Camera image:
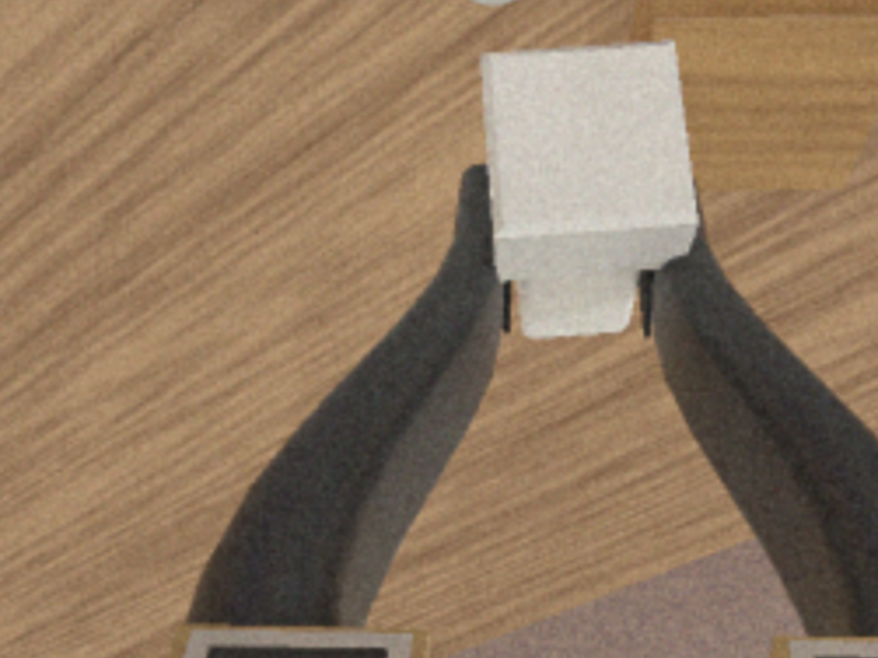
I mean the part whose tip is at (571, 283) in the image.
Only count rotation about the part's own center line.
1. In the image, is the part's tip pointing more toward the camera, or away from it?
Away
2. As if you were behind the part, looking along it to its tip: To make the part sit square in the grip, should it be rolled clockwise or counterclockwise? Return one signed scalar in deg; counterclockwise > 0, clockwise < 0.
-6
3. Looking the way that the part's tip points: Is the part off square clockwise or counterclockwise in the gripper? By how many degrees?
6 degrees counterclockwise
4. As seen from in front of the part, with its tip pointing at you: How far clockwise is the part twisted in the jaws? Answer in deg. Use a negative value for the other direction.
6
